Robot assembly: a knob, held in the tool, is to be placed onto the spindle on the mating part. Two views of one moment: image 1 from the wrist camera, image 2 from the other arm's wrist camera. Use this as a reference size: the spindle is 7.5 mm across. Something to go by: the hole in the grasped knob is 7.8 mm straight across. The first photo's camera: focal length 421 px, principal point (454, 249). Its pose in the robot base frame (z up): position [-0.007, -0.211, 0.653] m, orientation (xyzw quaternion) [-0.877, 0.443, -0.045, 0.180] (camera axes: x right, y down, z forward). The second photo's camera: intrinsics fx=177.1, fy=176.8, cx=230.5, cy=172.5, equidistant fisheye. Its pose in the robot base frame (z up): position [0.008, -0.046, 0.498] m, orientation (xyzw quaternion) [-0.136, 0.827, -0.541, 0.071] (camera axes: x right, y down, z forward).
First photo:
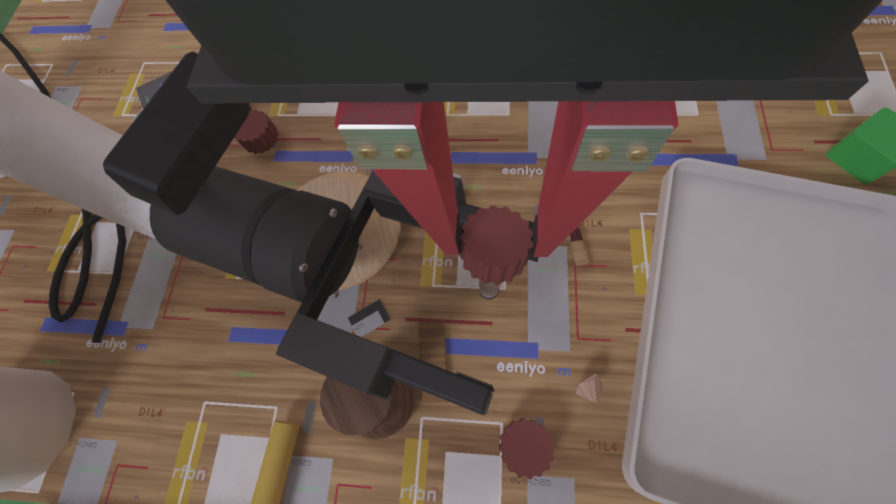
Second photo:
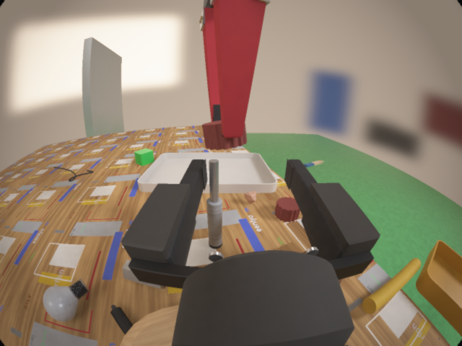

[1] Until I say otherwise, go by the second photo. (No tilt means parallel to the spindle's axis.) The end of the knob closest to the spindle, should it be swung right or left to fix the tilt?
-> It should be swung left.

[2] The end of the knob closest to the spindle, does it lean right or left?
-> It leans right.

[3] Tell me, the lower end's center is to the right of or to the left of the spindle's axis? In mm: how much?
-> 9.3 mm right

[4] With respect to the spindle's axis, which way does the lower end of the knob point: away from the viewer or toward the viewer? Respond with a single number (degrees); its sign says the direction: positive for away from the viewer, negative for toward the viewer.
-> -2.5

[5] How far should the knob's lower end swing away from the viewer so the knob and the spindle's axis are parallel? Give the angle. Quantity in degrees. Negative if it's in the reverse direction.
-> 2.5

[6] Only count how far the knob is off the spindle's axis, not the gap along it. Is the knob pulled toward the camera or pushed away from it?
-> pushed

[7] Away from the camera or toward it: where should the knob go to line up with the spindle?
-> Toward it
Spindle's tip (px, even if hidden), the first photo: (488, 243)
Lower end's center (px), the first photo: (493, 254)
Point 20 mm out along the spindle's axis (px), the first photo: (488, 227)
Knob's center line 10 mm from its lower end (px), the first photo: (495, 244)
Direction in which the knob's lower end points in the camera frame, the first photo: [0.00, 0.48, 0.88]
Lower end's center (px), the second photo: (226, 144)
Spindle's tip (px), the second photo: (213, 160)
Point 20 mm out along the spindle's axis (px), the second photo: (213, 134)
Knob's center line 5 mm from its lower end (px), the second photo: (225, 138)
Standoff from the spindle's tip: 11.6 mm
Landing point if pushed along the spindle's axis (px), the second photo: (225, 158)
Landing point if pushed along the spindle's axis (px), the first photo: (493, 262)
